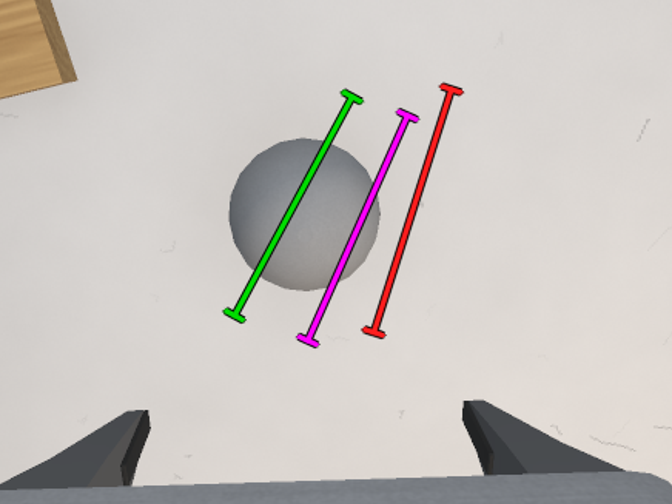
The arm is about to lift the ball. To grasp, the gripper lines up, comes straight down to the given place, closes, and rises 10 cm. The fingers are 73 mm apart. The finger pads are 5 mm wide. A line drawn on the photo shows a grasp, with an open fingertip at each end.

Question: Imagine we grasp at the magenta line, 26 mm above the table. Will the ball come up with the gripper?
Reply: No
